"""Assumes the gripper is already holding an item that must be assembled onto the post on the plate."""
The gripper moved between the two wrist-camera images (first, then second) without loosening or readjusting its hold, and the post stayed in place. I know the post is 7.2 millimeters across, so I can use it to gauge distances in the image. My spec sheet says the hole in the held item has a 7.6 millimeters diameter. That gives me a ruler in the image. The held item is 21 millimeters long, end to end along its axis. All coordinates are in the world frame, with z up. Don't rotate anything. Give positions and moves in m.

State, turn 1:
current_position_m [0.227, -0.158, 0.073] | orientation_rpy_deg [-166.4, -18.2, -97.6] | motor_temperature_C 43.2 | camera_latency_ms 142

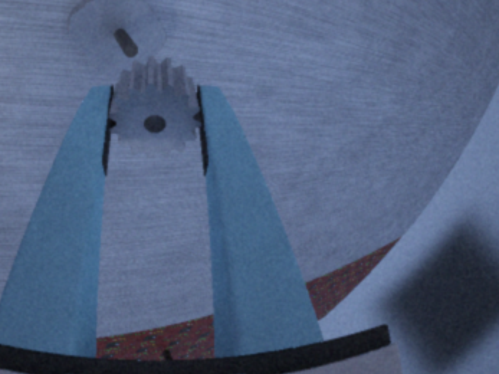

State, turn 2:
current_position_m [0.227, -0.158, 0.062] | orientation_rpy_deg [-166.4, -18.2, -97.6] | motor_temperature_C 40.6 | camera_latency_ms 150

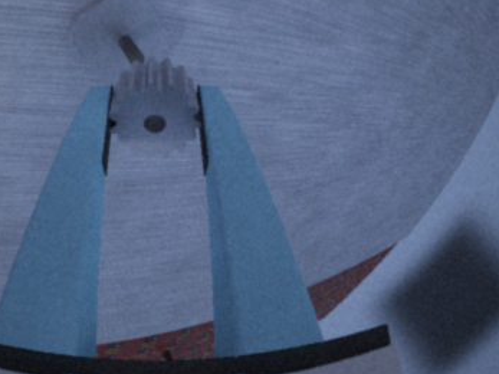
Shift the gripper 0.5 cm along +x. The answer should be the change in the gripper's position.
[0.005, 0.000, 0.000]

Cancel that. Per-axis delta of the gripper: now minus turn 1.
[0.000, 0.000, -0.011]

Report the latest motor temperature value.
40.6 C
